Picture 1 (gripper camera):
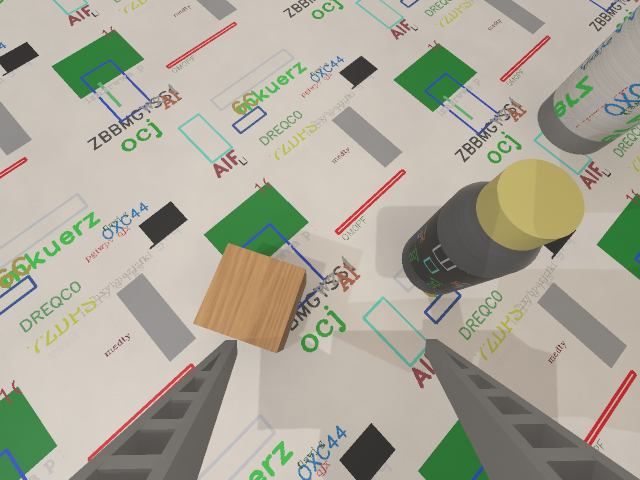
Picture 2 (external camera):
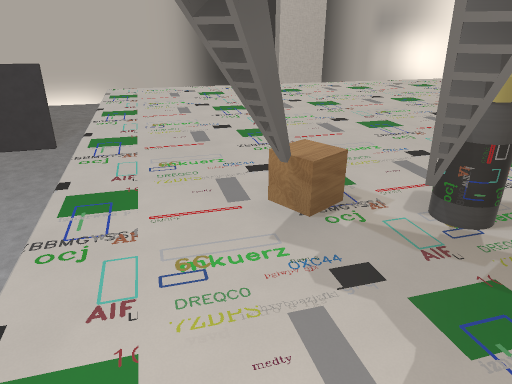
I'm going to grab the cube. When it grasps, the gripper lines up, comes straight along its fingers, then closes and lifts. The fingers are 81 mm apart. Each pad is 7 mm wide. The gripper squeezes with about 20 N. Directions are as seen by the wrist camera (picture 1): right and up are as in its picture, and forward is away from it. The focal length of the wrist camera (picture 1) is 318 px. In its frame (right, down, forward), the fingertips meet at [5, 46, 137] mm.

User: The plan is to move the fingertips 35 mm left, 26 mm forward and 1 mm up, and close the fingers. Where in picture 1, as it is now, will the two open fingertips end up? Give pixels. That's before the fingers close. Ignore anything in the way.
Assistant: [181, 328] and [340, 328]

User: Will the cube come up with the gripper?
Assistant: Yes

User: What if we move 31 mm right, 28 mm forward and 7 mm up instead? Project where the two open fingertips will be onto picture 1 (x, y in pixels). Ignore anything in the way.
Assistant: [311, 315] and [466, 315]

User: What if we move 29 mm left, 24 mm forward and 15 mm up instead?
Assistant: [192, 300] and [353, 300]

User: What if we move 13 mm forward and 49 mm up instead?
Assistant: [244, 233] and [416, 234]
